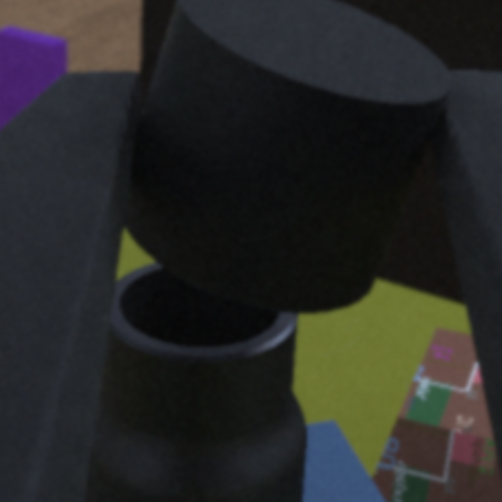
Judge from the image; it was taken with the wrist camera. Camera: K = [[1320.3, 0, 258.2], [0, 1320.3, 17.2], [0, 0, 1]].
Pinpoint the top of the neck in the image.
(200, 303)
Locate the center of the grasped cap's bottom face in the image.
(246, 235)
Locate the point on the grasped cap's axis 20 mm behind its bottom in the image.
(315, 36)
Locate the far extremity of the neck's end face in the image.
(203, 256)
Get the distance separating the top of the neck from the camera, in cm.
13.3 cm
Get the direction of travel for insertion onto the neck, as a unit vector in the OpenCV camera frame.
[-0.05, 0.95, 0.31]
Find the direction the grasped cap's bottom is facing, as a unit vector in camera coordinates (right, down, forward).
[-0.30, 0.90, 0.31]
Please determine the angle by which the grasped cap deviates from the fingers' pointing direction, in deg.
94°
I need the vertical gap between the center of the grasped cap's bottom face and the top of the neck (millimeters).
11.4 mm
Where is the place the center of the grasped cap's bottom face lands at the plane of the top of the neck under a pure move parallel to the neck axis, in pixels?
(240, 345)
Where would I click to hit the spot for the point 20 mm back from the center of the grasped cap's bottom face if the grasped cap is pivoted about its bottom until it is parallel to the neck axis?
(257, 25)
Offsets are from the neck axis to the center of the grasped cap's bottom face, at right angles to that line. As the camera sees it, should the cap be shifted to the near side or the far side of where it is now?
the far side
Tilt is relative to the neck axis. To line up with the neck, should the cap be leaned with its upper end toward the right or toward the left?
Its upper end should be leaned toward the left.
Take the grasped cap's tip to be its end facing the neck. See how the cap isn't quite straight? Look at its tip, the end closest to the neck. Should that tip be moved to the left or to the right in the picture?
Right
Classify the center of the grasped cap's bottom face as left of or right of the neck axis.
Right
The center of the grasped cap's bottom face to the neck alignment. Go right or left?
Left
